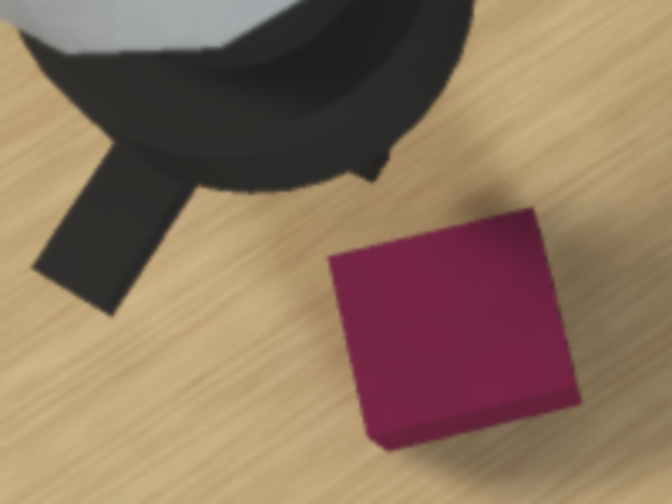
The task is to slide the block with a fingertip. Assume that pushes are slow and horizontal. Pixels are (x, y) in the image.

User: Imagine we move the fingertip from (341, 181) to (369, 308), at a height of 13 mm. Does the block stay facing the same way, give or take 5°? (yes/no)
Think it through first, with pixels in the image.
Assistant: In the image, it goes mostly down.
The center of mass is at (458, 332).
The push's line passes left of the center of mass.
Pushing down, left of the center of mass, turns it counterclockwise.
Answer: no
